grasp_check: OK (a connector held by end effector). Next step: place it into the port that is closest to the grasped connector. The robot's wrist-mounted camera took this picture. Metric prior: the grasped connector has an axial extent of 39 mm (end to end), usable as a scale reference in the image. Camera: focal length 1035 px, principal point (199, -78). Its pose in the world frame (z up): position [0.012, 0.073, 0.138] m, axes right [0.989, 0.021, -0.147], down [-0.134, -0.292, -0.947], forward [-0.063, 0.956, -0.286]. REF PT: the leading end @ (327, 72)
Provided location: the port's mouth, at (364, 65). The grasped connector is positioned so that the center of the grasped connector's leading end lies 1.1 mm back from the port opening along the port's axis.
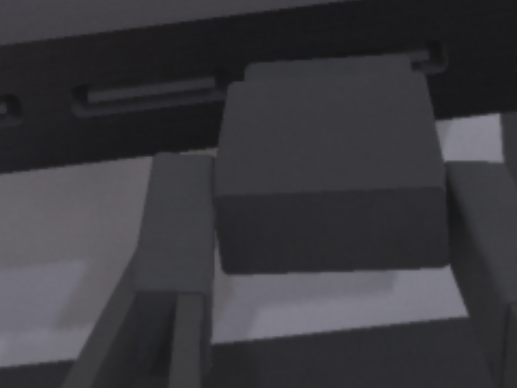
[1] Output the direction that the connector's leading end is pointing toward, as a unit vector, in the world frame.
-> [0.09, 1.00, 0.00]

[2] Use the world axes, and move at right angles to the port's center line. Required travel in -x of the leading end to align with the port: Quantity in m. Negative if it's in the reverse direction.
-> -0.005

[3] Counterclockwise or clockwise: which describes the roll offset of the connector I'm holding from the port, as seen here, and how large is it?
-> Clockwise, 2°.

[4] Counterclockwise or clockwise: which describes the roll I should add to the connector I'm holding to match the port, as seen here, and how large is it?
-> Counterclockwise, 2°.

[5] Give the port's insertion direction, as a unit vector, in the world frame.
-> [0.00, 1.00, 0.00]

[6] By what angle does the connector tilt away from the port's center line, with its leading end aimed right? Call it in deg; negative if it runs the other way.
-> 5

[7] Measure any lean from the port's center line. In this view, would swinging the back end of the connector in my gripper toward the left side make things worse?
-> Yes

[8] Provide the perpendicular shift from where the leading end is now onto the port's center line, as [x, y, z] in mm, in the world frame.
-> [5.3, 0.0, -0.2]

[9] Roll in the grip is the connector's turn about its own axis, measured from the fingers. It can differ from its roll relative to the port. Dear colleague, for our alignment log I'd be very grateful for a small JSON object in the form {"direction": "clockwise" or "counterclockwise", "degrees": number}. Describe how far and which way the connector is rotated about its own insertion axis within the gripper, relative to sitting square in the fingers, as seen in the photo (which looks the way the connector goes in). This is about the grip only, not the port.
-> {"direction": "counterclockwise", "degrees": 7}

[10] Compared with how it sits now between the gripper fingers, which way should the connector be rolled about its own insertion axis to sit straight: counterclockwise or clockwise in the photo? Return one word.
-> clockwise
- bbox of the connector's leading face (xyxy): [245, 53, 410, 91]
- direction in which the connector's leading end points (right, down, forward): [0.11, -0.30, 0.95]
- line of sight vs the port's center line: 26°
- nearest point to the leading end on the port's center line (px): (365, 69)
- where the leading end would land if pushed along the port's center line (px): (326, 69)
